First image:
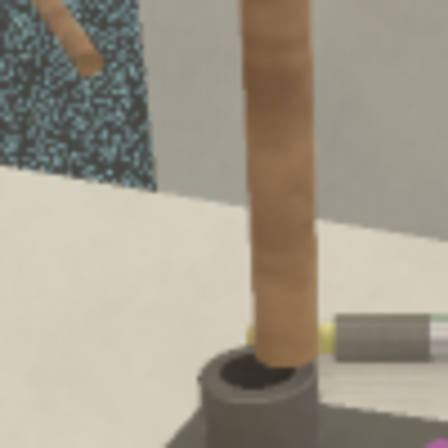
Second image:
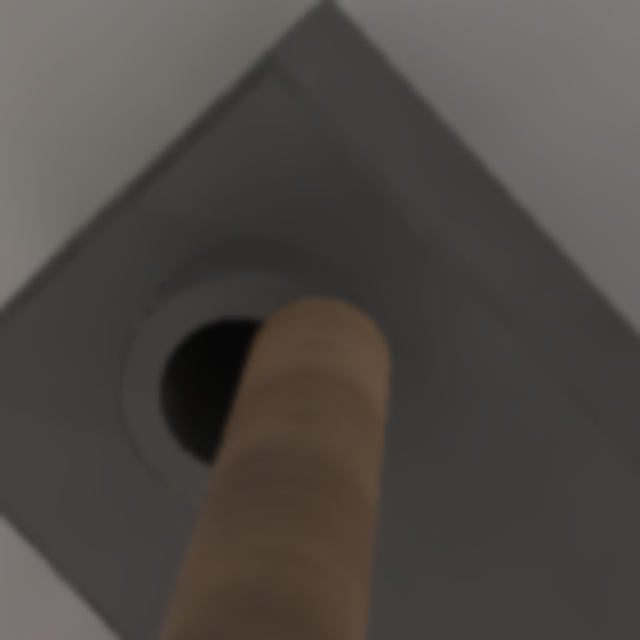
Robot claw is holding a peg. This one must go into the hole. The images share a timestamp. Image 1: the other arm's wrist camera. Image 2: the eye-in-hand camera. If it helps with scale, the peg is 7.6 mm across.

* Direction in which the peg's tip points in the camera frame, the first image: [-0.05, 0.90, 0.44]
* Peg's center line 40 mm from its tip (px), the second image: (273, 596)
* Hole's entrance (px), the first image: (258, 370)
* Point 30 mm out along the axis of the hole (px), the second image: (172, 543)
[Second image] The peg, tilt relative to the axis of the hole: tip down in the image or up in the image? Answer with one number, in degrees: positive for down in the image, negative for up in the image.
-1
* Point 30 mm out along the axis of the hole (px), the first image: (240, 130)
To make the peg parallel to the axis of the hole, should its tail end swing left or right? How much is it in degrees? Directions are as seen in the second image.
Left, 1°
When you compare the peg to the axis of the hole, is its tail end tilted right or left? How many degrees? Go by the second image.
Right, 1°
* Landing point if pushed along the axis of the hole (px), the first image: (287, 354)
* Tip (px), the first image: (287, 352)
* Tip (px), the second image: (319, 366)
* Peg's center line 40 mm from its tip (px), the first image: (276, 29)
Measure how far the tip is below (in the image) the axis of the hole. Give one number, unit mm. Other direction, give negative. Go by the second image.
-1.8
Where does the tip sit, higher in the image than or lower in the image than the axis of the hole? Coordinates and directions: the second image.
Higher
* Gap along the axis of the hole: 0.3 mm
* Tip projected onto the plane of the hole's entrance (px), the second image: (320, 365)
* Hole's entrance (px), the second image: (238, 395)
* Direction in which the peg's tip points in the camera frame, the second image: [0.13, -0.29, 0.95]
